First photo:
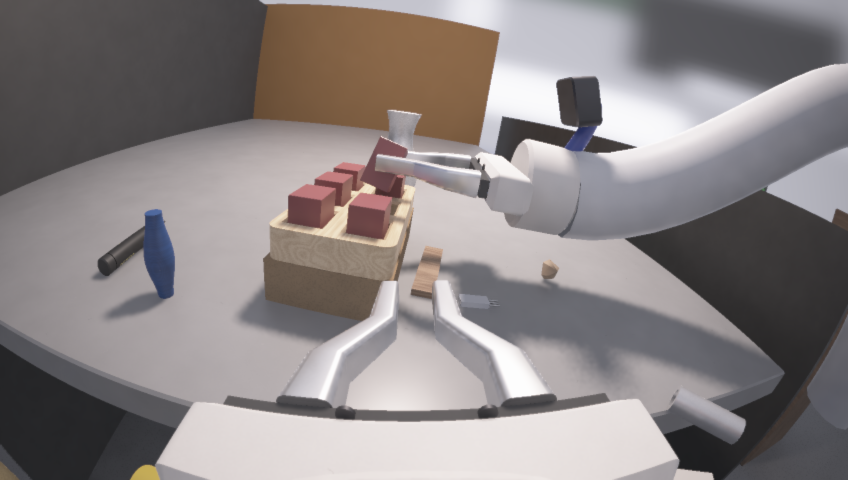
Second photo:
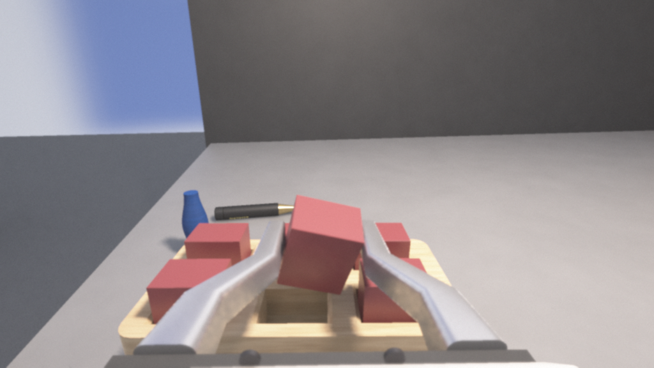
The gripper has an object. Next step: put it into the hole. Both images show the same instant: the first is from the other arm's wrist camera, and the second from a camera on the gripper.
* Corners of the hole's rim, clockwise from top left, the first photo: [369, 197], [399, 202], [393, 214], [361, 209]
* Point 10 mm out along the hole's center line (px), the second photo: [293, 285]
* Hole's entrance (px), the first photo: [381, 205]
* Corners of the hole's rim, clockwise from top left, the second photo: [265, 285], [327, 285], [328, 320], [255, 320]
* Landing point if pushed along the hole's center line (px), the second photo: [310, 291]
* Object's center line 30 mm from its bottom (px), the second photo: [324, 229]
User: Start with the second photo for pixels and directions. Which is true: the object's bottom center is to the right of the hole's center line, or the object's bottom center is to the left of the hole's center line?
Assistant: Right
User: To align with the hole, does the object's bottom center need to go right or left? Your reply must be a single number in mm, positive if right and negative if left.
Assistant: -8.4
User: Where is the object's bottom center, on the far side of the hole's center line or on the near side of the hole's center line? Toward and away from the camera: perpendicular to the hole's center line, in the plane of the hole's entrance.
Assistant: Far side
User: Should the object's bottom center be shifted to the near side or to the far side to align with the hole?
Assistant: Near side
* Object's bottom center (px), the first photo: [375, 186]
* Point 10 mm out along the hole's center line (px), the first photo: [382, 193]
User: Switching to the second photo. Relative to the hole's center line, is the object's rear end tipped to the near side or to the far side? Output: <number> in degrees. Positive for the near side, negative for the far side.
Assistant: 17
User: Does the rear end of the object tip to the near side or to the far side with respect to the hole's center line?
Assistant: Near side
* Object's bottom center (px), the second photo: [310, 270]
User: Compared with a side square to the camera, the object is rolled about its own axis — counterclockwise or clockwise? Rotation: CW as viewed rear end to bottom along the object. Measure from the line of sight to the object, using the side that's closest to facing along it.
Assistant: Counterclockwise
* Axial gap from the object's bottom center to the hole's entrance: 12.8 mm
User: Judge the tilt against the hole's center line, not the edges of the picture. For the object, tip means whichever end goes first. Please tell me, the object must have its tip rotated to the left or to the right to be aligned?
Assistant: To the right.
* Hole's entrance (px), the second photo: [294, 301]
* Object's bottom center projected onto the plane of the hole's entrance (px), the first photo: [373, 201]
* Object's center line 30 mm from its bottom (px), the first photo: [391, 153]
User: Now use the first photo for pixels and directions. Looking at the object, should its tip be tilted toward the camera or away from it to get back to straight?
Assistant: away
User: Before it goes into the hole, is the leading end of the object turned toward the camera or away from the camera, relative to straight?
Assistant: toward
